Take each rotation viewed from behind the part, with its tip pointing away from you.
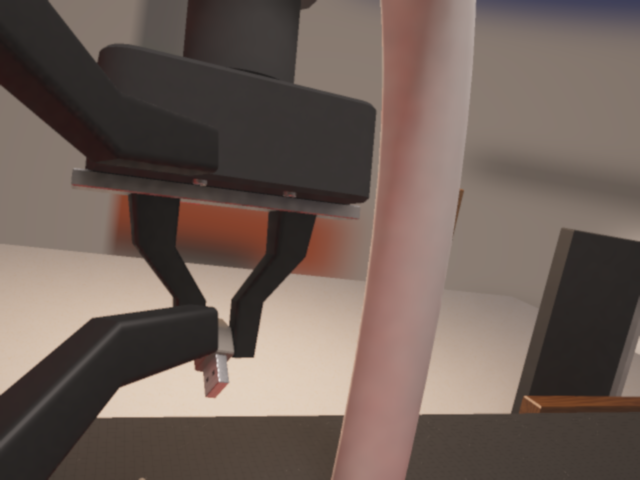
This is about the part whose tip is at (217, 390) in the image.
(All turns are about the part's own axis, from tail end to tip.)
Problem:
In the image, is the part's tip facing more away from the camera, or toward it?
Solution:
toward
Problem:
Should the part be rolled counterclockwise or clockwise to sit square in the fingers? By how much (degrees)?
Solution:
12° clockwise
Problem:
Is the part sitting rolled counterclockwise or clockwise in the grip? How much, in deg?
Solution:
12° counterclockwise
